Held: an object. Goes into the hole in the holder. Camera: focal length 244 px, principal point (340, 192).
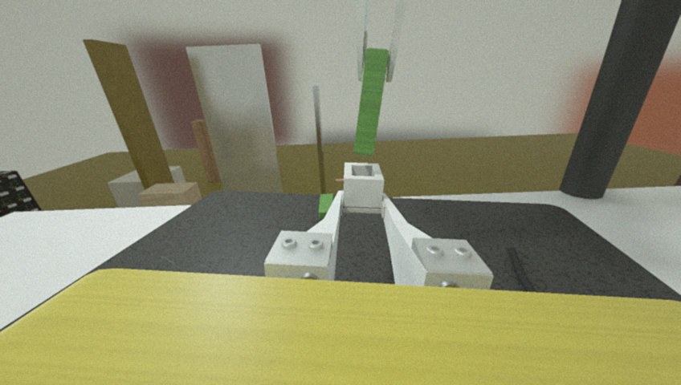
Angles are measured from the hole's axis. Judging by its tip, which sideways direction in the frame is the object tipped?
Left

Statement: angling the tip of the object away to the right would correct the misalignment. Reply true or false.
true

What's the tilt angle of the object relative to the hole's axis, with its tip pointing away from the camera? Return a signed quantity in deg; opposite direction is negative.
-9

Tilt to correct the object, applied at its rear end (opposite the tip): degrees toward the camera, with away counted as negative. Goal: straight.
9°

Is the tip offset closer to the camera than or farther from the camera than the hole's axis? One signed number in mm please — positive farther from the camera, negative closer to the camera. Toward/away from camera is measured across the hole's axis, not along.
-2

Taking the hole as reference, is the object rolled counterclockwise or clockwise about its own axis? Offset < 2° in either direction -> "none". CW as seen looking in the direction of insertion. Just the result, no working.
Clockwise
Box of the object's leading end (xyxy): [354, 151, 372, 156]
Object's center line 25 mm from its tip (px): (370, 110)
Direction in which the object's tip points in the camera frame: [-0.12, 0.95, 0.28]
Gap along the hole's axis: 11 mm
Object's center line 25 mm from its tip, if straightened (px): (366, 110)
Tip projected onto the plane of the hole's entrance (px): (362, 171)
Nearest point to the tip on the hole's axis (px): (364, 152)
